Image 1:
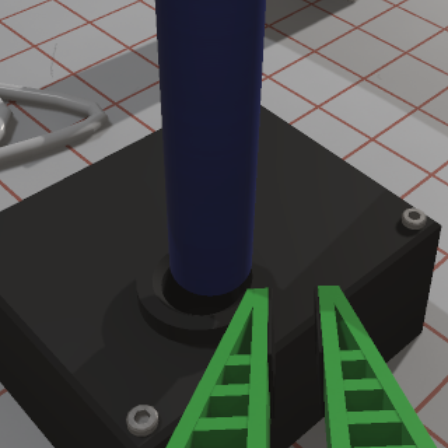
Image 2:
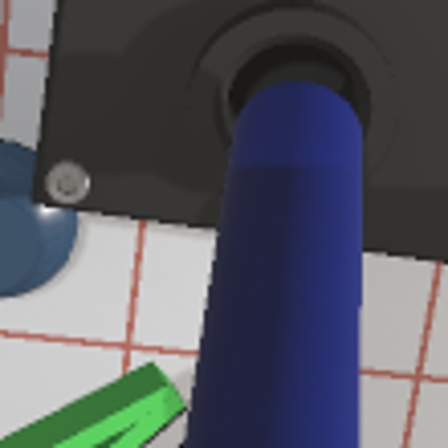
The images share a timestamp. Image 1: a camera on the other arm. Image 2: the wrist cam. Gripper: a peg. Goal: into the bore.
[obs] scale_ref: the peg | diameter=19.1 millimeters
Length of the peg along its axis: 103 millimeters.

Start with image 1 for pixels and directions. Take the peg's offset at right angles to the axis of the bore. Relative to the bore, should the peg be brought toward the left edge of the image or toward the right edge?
It should be brought toward the left edge.
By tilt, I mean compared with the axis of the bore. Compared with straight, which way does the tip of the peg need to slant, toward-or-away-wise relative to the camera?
Toward the camera
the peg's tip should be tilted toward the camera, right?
yes
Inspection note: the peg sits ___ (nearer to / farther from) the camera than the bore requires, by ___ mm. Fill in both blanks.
Nearer to, 1 mm
